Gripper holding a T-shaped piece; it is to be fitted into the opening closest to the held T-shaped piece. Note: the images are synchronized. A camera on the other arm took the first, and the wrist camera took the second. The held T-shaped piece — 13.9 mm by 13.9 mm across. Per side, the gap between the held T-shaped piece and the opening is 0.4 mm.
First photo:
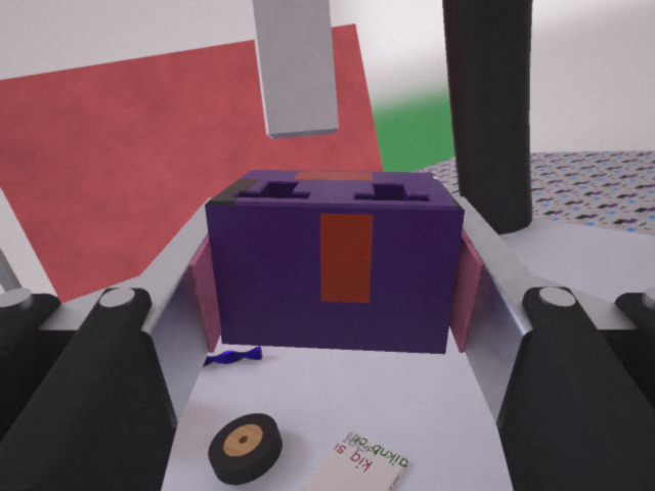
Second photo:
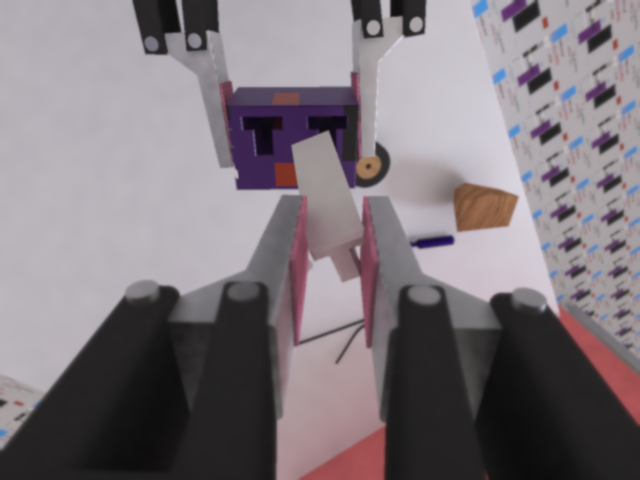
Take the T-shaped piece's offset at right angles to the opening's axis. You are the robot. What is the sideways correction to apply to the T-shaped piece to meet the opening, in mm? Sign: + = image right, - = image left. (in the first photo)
-5 mm

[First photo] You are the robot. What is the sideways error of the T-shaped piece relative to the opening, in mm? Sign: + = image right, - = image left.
+5 mm

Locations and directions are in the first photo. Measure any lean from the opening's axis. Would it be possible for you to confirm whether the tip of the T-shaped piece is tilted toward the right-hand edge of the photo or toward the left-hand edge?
It is tilted toward the right-hand edge.

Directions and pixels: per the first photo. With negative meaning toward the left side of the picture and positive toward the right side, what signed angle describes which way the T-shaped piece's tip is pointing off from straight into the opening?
+4°

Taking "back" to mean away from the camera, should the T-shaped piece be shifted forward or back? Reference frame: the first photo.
forward

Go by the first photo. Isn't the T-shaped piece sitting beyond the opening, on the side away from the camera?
Yes

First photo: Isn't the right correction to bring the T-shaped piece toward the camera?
Yes

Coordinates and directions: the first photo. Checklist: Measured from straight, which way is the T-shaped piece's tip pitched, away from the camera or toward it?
The tip is pitched 6° toward the camera.

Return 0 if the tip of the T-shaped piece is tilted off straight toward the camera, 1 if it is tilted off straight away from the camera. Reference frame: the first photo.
0
